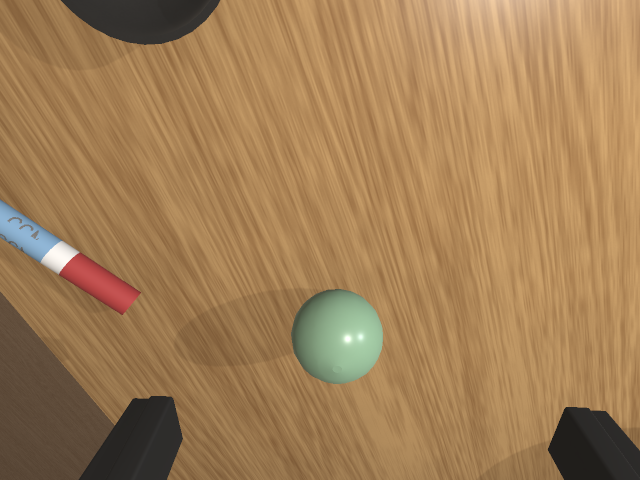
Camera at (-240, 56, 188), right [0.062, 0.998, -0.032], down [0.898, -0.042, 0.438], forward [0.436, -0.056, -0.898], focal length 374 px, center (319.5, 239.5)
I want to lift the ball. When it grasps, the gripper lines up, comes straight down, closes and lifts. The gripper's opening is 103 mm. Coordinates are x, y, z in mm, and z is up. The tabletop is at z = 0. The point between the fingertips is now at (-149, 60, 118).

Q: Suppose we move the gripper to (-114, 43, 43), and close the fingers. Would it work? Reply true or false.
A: false

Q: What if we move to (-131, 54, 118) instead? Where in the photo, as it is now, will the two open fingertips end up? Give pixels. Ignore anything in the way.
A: (175, 461) and (521, 472)

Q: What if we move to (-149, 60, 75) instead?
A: (220, 321) and (494, 327)

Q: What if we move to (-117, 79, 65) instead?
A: (283, 364) and (519, 370)

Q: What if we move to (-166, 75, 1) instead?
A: (280, 207) and (474, 209)

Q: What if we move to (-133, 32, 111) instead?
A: (112, 434) and (438, 444)

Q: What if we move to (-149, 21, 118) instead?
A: (45, 420) and (409, 430)
